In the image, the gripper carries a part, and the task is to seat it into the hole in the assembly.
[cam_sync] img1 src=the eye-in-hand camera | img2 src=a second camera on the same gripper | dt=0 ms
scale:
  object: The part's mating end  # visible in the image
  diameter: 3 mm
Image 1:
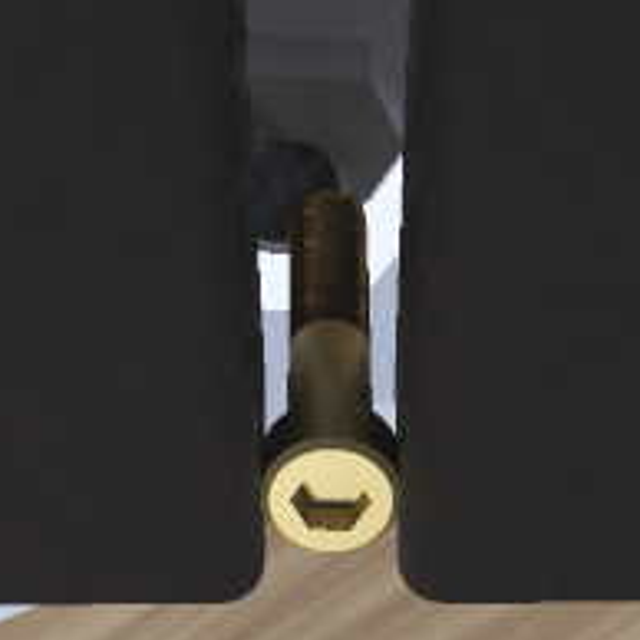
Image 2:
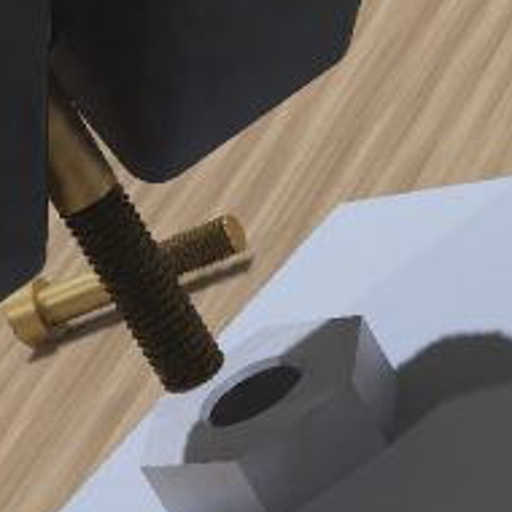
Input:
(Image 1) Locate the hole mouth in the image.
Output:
(282, 196)

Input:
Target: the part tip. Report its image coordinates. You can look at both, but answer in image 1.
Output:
(328, 222)

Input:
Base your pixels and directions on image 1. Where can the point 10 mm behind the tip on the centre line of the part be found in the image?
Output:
(329, 363)

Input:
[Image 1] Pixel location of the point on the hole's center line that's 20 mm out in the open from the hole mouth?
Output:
(277, 491)

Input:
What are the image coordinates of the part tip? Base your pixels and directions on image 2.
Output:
(195, 374)

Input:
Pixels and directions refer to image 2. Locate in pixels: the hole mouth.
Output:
(251, 390)

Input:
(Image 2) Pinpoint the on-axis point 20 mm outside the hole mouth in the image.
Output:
(18, 1)

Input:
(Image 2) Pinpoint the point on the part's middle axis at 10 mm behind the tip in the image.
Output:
(79, 182)

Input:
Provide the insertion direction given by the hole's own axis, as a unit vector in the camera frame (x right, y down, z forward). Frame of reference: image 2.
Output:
[0.51, 0.83, 0.22]

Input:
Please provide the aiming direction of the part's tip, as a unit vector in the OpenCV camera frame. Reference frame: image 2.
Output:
[0.51, 0.83, 0.22]

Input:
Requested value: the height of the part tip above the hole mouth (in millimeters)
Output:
2.1

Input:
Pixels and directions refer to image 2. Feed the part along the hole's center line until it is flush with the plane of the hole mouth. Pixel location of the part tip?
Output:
(219, 413)

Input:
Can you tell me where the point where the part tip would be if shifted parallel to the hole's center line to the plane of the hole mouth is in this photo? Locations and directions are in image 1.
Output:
(328, 195)

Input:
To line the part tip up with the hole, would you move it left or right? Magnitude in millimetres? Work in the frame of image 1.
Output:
1.7 mm left

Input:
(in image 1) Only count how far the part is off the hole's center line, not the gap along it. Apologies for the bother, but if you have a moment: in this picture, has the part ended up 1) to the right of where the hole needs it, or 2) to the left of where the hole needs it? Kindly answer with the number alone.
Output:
1

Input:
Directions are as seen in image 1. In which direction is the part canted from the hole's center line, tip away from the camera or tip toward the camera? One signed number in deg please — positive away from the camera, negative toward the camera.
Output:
0
